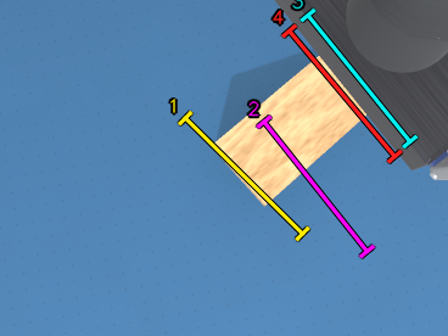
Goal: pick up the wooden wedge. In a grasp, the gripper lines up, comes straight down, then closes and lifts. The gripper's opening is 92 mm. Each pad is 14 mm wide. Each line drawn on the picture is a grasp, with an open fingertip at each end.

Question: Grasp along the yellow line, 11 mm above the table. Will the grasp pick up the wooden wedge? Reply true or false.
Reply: true
